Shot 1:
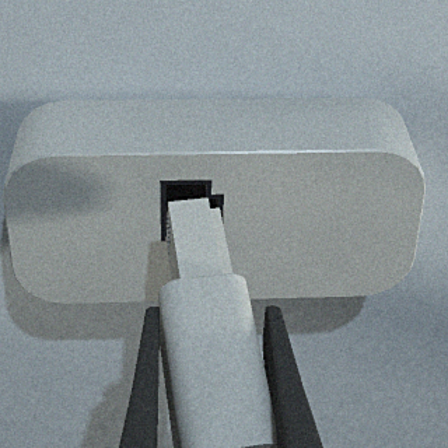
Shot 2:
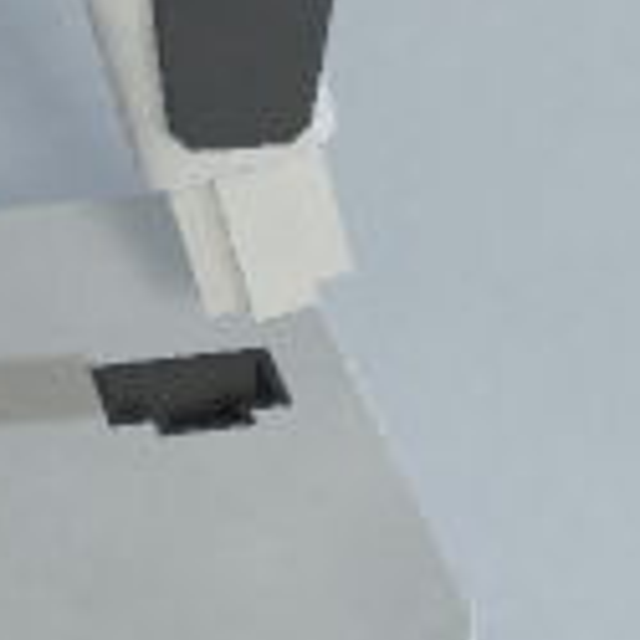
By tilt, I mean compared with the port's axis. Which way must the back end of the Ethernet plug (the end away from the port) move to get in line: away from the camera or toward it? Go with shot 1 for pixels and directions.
Toward it

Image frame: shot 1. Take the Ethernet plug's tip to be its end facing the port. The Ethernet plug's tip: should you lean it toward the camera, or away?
away

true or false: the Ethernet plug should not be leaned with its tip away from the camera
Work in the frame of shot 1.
false

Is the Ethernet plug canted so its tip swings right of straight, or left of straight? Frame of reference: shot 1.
Left

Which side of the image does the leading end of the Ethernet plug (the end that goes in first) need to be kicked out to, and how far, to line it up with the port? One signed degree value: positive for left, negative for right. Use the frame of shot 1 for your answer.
-8°

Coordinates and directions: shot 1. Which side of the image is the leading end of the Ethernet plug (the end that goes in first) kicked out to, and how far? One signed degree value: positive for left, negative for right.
8°

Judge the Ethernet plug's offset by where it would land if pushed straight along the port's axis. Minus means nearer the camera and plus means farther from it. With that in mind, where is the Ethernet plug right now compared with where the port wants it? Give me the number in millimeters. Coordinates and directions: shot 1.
-6.3 mm
